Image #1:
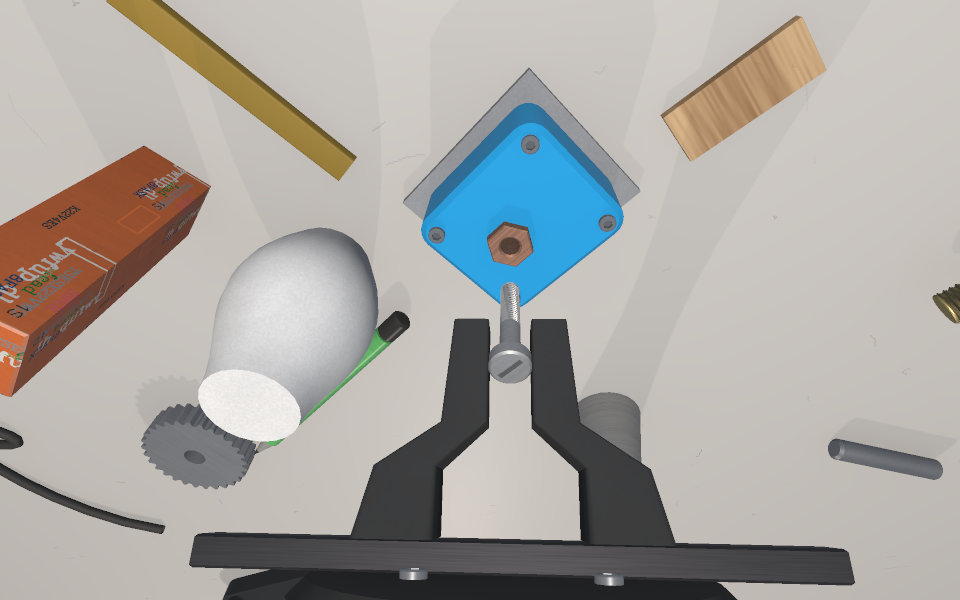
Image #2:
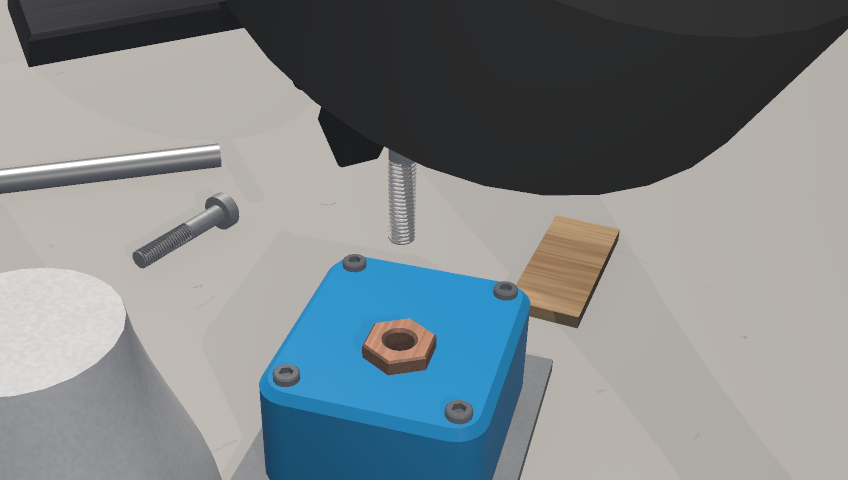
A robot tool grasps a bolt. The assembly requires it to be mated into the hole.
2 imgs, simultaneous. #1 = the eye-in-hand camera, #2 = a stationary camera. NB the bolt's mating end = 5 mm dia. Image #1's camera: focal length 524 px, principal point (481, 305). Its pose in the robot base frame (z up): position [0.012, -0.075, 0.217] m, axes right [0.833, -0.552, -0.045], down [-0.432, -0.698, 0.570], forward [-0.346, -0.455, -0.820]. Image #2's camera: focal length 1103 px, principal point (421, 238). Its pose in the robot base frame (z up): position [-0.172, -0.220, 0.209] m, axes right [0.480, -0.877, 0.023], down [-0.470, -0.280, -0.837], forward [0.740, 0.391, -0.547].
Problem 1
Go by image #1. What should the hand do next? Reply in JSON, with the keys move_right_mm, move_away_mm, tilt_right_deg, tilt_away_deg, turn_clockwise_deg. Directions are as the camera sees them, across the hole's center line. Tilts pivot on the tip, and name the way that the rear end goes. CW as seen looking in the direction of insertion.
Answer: {"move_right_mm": 0.0, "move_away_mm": -0.1, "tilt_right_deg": 0, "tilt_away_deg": 0, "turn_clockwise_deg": 0}
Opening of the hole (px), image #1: (510, 247)
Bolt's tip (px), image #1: (510, 289)
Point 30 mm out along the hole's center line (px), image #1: (510, 304)
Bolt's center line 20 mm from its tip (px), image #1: (510, 336)
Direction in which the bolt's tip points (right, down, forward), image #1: [0.04, -0.57, 0.82]
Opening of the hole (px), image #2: (399, 339)
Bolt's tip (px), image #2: (401, 238)
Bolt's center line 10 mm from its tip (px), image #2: (402, 189)
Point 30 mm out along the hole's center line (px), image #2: (401, 204)
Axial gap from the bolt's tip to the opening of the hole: 23 mm
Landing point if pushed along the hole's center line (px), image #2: (399, 339)
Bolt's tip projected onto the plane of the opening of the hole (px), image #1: (510, 247)
